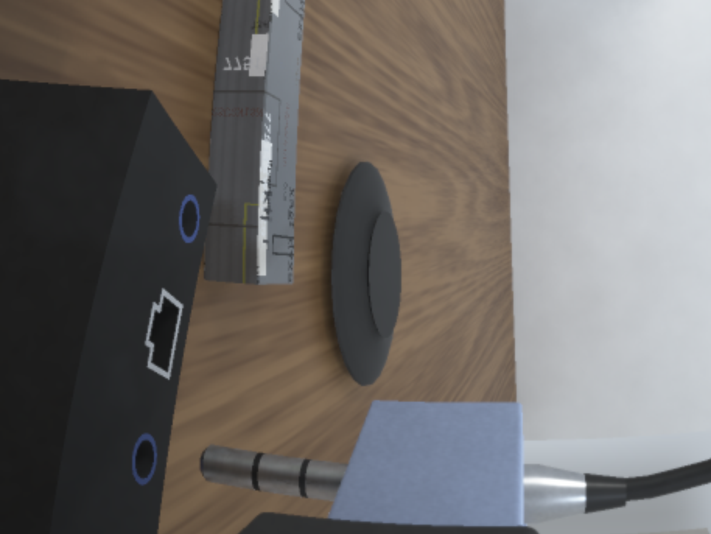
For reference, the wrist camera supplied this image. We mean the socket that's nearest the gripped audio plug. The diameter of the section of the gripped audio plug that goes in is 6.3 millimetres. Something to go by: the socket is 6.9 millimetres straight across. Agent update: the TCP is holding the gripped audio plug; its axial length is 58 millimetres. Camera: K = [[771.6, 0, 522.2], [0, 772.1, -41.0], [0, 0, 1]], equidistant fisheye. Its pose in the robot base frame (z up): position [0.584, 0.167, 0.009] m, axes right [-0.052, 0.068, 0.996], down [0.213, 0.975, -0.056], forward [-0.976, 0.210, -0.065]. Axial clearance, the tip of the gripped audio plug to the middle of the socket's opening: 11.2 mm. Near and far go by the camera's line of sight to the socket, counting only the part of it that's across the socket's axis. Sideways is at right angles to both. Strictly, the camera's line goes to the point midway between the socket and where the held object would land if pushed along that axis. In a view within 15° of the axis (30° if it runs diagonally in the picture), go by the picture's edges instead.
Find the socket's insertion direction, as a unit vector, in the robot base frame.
[0.05, -0.06, -1.00]
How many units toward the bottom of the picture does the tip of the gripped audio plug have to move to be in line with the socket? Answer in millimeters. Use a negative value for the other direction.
2
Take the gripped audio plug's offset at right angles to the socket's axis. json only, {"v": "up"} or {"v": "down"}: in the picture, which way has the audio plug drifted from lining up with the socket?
{"v": "up"}
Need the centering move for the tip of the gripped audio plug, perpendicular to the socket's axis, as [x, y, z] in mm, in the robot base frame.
[0.6, 1.7, -0.1]
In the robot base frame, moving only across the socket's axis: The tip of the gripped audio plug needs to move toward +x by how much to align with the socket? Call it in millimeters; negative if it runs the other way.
1
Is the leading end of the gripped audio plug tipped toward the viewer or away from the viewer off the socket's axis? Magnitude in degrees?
0.0 degrees
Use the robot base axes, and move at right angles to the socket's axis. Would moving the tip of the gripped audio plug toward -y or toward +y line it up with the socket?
+y
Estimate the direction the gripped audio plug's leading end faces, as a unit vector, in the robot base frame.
[0.04, -0.07, -1.00]
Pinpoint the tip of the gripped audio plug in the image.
(205, 462)
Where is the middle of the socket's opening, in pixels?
(144, 459)
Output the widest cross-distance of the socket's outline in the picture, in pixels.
39 px
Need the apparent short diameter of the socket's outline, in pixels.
18 px
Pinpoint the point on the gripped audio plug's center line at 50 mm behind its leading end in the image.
(526, 493)
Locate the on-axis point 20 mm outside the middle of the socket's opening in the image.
(258, 480)
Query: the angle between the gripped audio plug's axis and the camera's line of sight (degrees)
67.8 degrees
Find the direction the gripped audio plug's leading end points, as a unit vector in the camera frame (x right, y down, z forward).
[-1.00, -0.01, 0.01]
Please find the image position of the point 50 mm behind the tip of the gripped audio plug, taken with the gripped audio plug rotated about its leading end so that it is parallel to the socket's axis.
(526, 490)
